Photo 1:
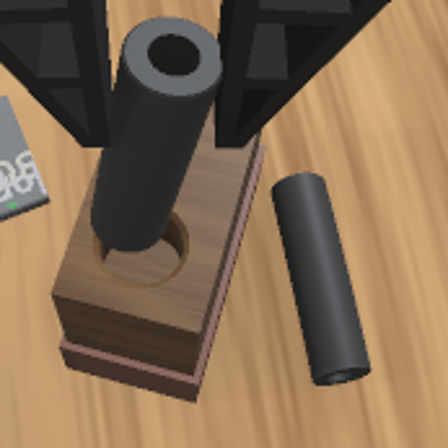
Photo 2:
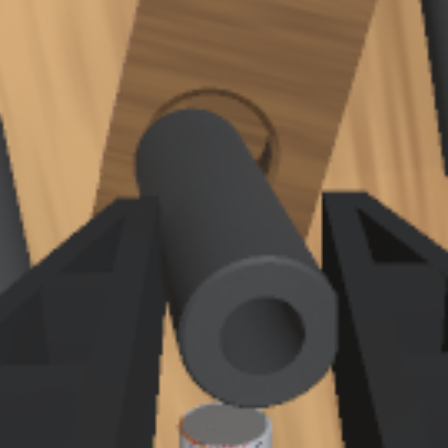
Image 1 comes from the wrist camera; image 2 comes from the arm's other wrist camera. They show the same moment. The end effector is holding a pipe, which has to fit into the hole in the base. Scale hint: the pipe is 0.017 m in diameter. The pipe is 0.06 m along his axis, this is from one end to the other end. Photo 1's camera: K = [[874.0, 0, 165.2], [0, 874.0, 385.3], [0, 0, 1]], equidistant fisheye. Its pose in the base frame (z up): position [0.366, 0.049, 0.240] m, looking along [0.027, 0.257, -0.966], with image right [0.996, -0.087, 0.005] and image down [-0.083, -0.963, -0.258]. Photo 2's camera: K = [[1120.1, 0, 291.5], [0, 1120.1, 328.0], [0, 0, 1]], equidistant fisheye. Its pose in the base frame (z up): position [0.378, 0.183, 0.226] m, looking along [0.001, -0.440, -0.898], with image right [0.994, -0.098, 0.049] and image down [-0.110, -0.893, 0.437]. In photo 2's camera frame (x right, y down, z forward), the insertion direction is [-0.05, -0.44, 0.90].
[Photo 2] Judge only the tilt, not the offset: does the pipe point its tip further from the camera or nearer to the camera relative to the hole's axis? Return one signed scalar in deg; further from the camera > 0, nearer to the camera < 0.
1.5
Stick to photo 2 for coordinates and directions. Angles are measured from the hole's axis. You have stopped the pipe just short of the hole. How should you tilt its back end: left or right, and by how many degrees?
Left, 8.8°
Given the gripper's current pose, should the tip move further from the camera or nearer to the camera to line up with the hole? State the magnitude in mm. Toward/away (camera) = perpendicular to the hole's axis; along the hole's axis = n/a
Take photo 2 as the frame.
Further, 2 mm
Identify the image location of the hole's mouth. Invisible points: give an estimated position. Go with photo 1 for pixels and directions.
(141, 243)
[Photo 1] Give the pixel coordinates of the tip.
(128, 217)
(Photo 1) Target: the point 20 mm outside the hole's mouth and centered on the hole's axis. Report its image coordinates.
(139, 204)
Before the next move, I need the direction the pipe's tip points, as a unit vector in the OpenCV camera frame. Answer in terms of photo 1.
[-0.16, 0.26, 0.95]
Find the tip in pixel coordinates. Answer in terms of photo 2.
(190, 163)
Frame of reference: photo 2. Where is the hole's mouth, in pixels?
(209, 156)
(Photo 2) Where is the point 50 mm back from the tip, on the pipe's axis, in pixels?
(245, 295)
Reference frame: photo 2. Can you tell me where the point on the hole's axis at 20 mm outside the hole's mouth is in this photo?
(207, 198)
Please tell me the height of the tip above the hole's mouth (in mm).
9 mm
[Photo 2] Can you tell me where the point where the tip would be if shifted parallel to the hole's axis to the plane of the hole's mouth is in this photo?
(192, 145)
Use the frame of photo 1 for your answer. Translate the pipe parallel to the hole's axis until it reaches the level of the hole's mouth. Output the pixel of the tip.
(129, 235)
